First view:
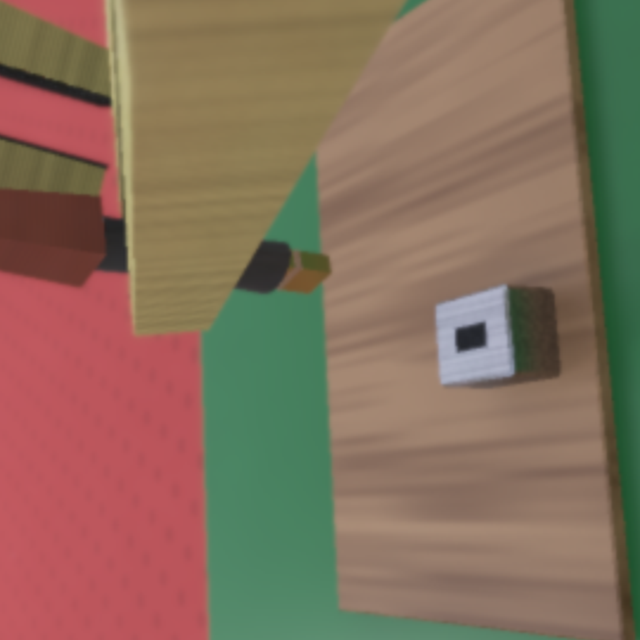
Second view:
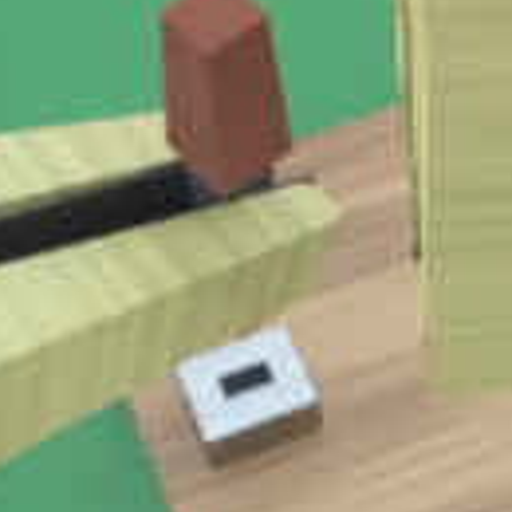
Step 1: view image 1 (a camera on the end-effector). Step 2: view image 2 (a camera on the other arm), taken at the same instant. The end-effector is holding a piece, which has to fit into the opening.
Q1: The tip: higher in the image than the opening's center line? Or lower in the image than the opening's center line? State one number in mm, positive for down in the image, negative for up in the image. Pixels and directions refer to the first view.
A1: -6
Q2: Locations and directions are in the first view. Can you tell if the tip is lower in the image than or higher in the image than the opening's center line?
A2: higher
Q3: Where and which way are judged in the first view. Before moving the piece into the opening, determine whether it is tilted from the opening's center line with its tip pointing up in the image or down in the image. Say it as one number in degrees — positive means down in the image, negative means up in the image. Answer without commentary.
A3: 4
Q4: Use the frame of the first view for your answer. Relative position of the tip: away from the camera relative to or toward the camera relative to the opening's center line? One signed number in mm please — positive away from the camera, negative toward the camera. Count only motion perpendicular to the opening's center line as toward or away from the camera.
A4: 1
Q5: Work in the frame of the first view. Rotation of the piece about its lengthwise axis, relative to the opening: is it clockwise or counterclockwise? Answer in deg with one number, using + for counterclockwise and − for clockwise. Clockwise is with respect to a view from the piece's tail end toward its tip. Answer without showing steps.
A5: 17
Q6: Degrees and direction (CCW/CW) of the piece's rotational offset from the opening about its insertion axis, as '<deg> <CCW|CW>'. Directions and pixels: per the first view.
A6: 17 CCW
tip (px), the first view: (319, 274)
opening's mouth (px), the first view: (470, 337)
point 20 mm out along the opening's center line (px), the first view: (330, 330)
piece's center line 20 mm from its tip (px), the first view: (166, 253)
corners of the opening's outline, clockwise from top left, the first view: (454, 328), (485, 320), (487, 346), (456, 353)
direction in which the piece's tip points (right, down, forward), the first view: [0.94, 0.12, 0.32]
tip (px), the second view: (250, 320)
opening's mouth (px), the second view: (246, 379)
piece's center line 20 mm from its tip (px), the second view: (237, 207)
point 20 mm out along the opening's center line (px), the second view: (229, 277)
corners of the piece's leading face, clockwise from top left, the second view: (222, 327), (263, 297), (279, 313), (237, 343)
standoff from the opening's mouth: 21 mm
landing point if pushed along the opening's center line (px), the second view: (266, 426)
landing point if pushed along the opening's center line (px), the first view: (467, 285)
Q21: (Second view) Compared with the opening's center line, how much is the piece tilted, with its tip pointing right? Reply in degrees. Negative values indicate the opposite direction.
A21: -1
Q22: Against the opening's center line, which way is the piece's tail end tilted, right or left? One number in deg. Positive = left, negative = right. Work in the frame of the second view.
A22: -1
